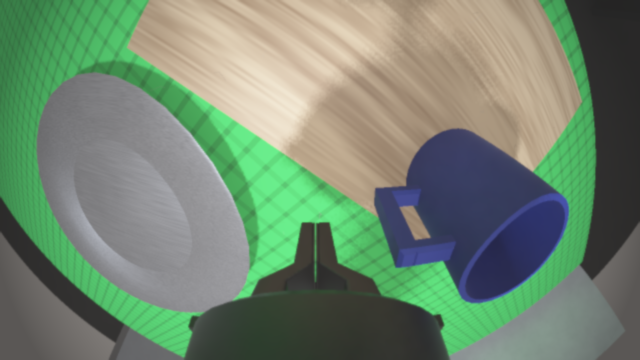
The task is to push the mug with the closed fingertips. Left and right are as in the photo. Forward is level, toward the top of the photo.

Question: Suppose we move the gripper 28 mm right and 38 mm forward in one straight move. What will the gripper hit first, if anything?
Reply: Nothing

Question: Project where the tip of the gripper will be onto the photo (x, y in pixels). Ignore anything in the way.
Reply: (379, 172)

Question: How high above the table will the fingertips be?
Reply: 53 mm

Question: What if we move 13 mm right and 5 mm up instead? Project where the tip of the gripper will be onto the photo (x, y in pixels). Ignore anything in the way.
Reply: (342, 246)

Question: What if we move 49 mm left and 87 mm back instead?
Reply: (252, 320)

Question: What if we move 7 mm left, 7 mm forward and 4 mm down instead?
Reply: (301, 225)

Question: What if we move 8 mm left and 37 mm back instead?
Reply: (302, 284)
